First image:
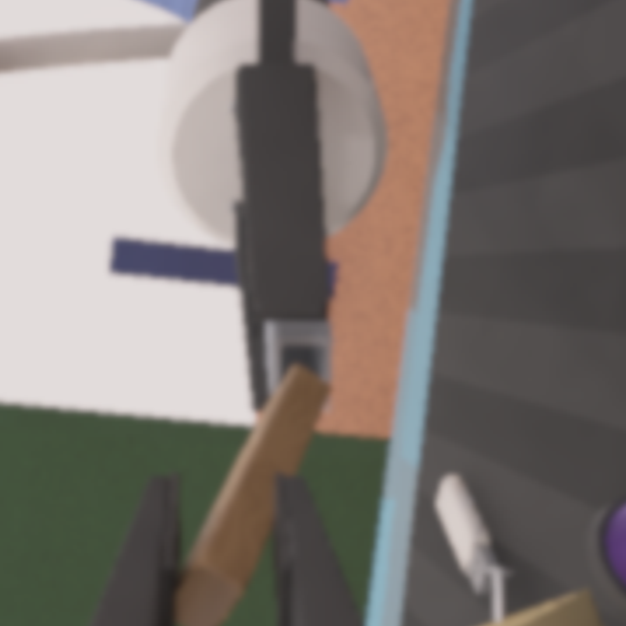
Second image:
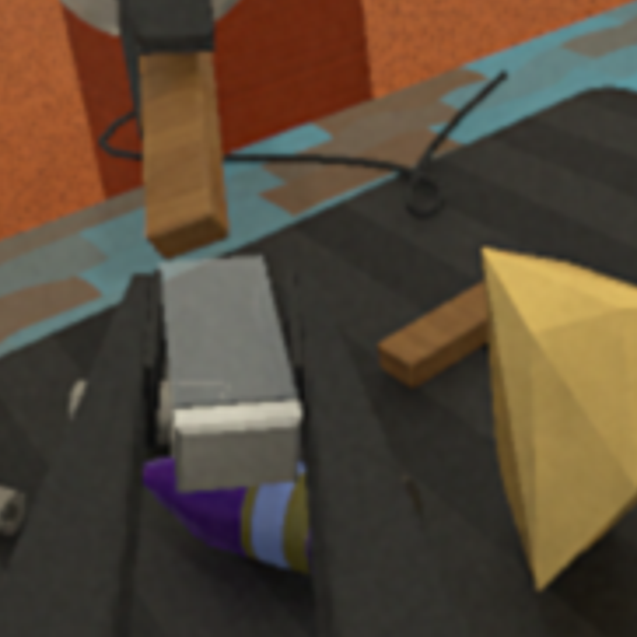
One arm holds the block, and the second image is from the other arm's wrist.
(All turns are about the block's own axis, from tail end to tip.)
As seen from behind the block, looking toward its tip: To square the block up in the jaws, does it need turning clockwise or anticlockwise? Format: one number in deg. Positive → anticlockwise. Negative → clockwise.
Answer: 27
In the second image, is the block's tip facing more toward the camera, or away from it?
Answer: Toward
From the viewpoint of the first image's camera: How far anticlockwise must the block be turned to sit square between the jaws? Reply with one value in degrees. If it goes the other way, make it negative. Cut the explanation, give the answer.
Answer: 27
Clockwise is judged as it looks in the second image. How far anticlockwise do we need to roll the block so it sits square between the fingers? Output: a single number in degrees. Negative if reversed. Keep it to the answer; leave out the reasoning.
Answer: -27
